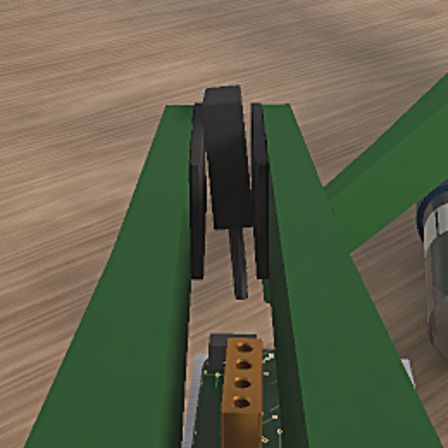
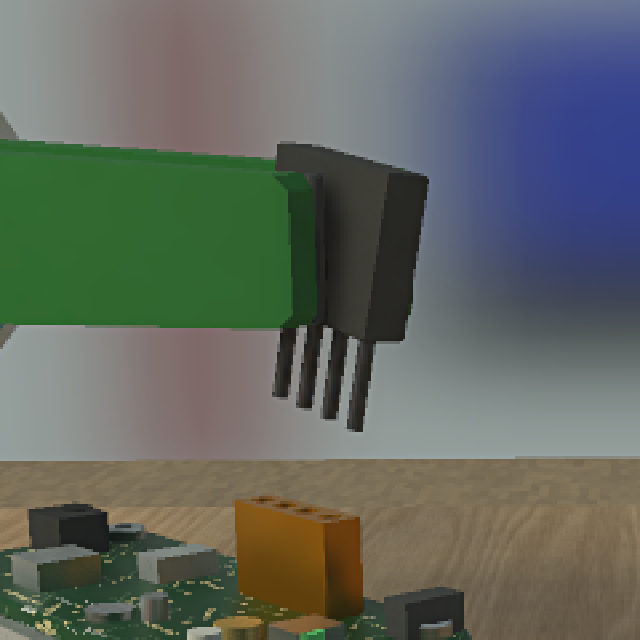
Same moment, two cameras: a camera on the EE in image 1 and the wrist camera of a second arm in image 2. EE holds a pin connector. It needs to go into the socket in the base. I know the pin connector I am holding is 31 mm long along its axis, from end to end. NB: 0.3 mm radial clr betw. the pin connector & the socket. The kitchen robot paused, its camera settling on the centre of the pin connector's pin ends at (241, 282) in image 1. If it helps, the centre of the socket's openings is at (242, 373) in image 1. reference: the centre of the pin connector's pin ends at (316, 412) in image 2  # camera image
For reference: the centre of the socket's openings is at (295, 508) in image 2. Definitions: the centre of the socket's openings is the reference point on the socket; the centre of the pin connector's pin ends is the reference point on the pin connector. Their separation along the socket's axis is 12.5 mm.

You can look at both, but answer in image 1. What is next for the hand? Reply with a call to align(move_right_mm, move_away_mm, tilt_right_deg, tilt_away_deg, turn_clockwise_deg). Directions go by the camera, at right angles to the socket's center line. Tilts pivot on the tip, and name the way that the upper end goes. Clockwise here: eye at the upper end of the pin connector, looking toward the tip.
align(0.1, -5.2, 5, -10, 3)
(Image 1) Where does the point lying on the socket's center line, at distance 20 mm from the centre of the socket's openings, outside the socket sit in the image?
(241, 253)
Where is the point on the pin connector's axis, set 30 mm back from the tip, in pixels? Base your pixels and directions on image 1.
(222, 96)
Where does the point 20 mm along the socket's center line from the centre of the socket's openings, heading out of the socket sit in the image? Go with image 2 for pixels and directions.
(288, 348)
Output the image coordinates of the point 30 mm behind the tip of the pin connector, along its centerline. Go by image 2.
(351, 163)
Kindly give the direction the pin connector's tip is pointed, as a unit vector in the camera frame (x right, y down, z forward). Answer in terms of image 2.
[-0.15, 0.93, 0.34]
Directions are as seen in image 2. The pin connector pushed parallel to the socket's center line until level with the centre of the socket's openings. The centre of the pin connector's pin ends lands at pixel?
(320, 513)
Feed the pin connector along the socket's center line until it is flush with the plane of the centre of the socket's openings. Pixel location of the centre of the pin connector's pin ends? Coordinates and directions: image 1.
(242, 355)
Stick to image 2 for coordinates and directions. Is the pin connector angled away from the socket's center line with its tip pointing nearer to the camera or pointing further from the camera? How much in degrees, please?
Further, 5°
